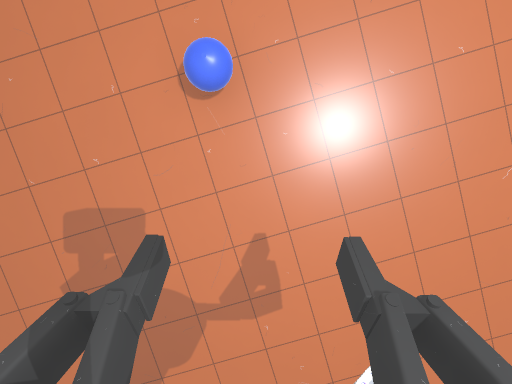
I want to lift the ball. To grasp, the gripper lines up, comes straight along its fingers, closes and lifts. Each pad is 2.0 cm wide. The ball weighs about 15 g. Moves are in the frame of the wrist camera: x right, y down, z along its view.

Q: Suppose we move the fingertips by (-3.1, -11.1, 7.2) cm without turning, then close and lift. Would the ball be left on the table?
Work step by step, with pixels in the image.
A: Open fingertips: (159, 84) and (268, 85)
Their height above the table: 1.5 cm
Way in: clear.
The fingers overlap it by 1.4 cm from their tips.
Width at the pads: 3.4 cm
Once gripped, the pads press on it about 20° from head-on.
Weight: about 15 g
Center of mass: (208, 65)
The pads can hold that.
Answer: No.
